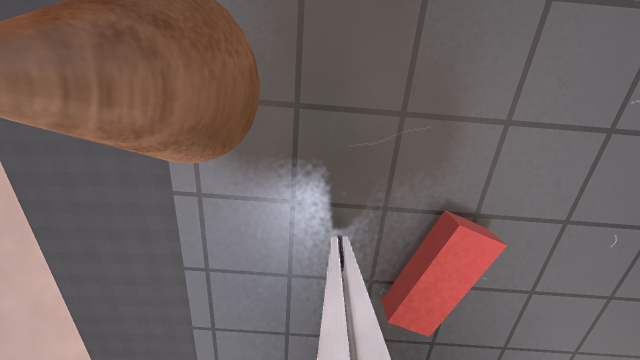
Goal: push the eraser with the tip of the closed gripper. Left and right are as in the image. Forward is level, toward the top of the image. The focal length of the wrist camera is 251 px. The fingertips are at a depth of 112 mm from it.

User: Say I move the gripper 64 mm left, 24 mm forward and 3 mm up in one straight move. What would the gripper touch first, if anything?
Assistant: Nothing

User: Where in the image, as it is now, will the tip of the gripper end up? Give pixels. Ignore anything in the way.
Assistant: (183, 192)

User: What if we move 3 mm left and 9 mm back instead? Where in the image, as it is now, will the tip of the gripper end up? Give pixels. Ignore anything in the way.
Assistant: (331, 257)
